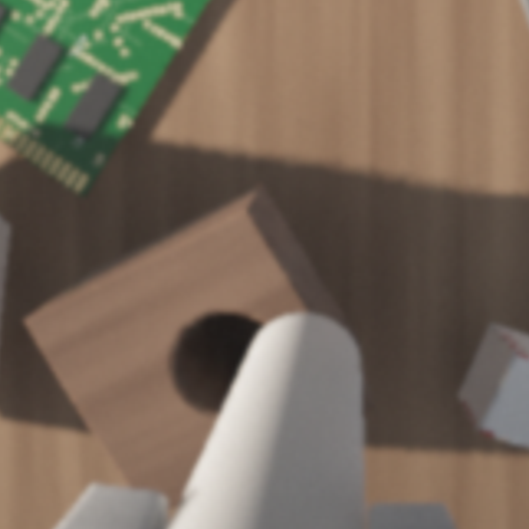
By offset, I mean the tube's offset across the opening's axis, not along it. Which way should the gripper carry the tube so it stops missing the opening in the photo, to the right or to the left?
It should carry it to the left.

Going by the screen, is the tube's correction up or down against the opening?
The correction is down on the screen.

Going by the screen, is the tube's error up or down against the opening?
The error is up on the screen.

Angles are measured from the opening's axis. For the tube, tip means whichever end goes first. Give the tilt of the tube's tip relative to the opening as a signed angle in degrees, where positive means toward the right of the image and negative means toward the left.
+2.3°

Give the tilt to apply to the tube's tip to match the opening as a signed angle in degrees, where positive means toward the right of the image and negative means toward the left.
-2.3°
